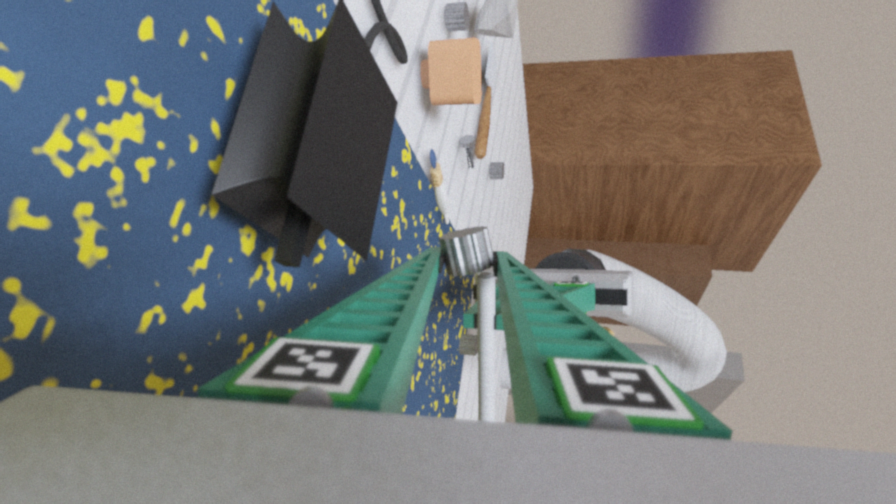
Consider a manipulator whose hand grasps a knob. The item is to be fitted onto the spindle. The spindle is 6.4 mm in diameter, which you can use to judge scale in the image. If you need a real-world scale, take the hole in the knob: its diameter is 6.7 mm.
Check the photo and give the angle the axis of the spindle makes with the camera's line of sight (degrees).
75

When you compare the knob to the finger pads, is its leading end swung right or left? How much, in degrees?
16° right

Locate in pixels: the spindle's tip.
(485, 273)

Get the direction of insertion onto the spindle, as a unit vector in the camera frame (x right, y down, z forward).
[0.02, 0.98, 0.21]

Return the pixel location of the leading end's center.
(471, 268)

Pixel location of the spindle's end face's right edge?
(491, 273)

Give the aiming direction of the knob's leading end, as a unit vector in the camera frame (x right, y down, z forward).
[0.22, 0.96, 0.20]

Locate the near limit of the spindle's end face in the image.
(486, 274)

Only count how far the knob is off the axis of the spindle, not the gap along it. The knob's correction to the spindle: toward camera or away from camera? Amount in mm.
Away from camera, 5.0 mm.

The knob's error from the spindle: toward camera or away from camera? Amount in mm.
Toward camera, 5.0 mm.

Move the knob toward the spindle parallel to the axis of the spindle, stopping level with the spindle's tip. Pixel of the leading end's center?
(471, 277)

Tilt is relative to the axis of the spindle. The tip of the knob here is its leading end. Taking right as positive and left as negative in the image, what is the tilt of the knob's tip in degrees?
12°

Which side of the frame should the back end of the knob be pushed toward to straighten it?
Right
